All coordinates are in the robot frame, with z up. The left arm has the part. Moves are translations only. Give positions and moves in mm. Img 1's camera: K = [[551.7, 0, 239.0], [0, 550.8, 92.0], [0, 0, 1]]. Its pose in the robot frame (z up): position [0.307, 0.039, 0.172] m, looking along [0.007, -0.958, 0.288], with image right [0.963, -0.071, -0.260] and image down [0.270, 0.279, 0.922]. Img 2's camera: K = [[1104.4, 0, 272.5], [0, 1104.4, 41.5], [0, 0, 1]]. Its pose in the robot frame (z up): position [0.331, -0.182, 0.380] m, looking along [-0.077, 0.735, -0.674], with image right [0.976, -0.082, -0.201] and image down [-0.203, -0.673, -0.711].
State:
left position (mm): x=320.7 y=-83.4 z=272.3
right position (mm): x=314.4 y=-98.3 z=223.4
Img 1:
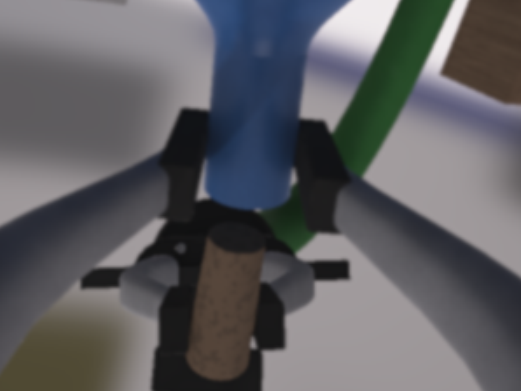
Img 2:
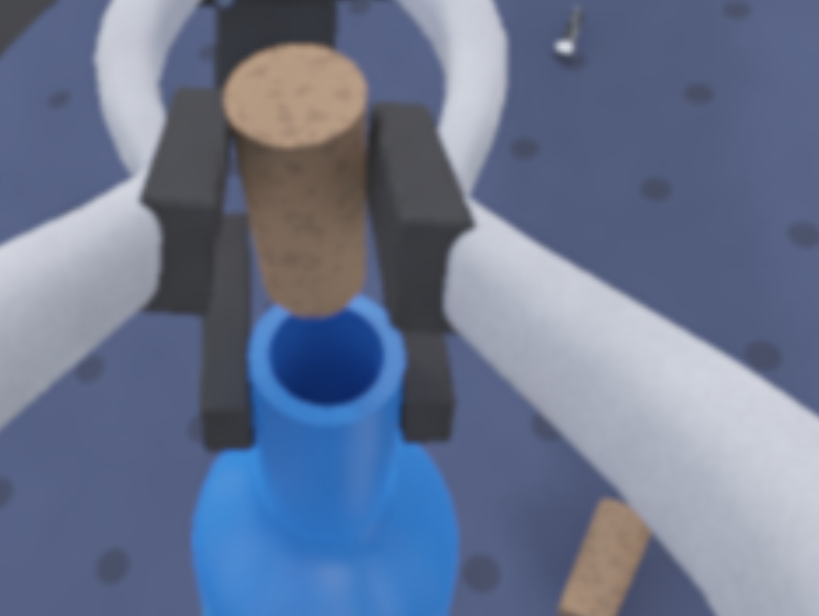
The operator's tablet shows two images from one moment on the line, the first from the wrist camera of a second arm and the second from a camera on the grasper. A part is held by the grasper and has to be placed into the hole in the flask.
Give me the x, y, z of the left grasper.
x=320.7 y=-83.4 z=272.3
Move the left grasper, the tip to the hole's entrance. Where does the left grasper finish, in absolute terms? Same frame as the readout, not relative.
x=319.9 y=-90.0 z=261.3
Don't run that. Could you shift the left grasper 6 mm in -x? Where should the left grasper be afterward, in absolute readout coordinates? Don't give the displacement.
x=314.7 y=-83.4 z=272.3
